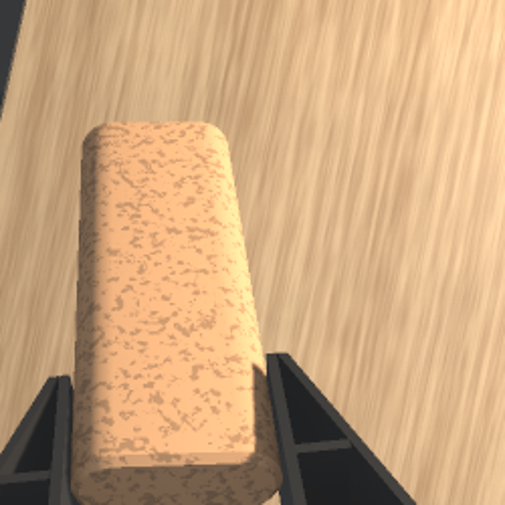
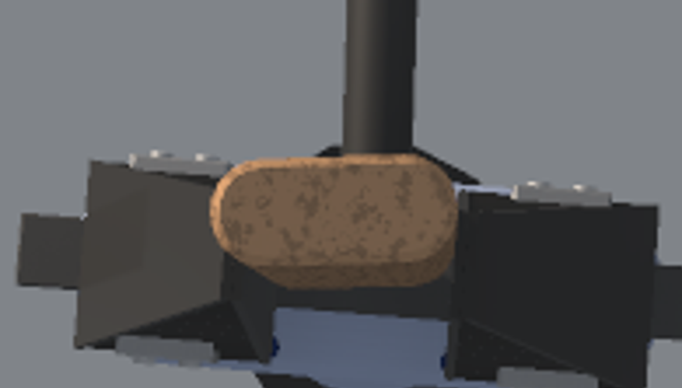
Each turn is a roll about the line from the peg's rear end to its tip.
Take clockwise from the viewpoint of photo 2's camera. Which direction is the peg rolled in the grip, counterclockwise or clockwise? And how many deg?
6 degrees counterclockwise
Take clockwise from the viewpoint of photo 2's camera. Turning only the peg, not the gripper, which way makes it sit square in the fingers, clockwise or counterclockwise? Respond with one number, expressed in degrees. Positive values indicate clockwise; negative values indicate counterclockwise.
6
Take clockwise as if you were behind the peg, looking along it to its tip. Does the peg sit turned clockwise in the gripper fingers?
yes
